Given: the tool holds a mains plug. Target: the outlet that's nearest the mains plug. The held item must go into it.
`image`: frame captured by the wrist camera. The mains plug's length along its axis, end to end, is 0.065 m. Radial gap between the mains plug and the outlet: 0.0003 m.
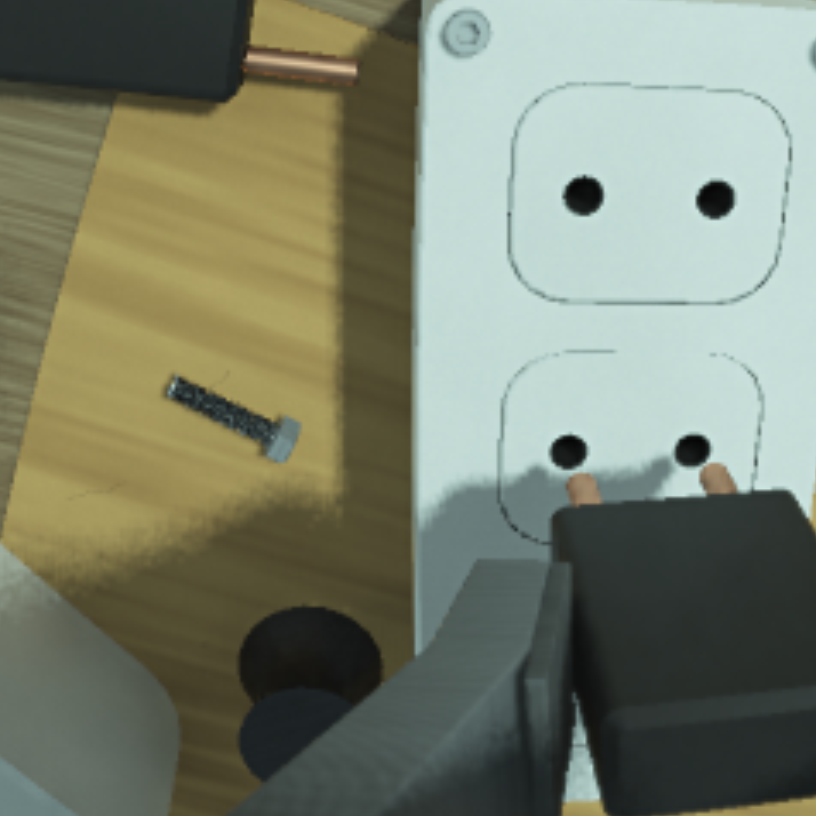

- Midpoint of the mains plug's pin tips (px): x=647, y=479
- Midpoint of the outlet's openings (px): x=631, y=451
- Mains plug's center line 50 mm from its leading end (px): x=727, y=679
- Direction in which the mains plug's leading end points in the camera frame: [-0.21, -0.41, 0.89]
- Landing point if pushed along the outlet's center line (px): x=631, y=439
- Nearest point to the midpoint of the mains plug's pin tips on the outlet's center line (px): x=646, y=492
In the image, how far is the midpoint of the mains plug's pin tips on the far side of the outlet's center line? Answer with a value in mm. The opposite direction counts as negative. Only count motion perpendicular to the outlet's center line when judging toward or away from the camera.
-2
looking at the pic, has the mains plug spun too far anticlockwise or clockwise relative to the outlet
anticlockwise
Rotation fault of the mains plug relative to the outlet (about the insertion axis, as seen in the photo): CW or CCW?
CCW
